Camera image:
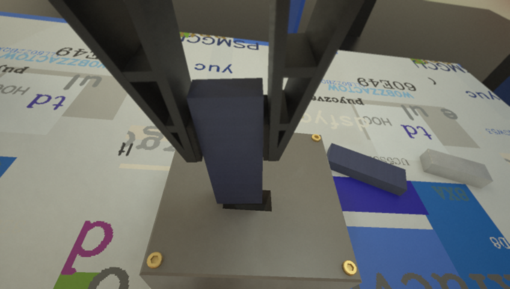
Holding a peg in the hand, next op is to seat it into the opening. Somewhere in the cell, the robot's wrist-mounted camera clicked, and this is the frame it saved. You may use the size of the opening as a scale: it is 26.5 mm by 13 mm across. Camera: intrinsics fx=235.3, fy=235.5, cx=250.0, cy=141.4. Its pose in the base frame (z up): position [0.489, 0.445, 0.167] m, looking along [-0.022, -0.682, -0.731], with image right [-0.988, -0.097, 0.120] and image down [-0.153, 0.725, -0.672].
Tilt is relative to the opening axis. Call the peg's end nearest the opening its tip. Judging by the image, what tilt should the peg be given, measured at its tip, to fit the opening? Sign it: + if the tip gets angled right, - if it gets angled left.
-8°

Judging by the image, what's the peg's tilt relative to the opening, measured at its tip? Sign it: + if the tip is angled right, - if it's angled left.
8°

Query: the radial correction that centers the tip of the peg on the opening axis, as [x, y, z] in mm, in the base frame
[-4.6, -0.3, 0.0]

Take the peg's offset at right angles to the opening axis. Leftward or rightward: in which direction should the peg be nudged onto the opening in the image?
Rightward

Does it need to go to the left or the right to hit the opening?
right

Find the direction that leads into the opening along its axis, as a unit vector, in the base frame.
[0.00, 0.00, -1.00]

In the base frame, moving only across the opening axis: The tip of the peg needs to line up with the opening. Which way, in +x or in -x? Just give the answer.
-x

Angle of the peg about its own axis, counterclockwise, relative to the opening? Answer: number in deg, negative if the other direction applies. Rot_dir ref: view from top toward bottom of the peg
0

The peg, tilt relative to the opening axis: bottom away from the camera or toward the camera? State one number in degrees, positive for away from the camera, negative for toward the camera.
2

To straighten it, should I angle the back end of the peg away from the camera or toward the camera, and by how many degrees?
Away from the camera, 2 degrees
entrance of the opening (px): x=247, y=199
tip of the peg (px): x=239, y=194
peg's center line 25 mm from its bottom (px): x=236, y=167
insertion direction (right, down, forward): [-0.12, 0.67, 0.73]
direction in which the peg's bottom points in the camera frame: [0.03, 0.67, 0.74]
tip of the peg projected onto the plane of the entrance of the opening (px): x=239, y=198
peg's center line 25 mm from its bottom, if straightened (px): x=244, y=167
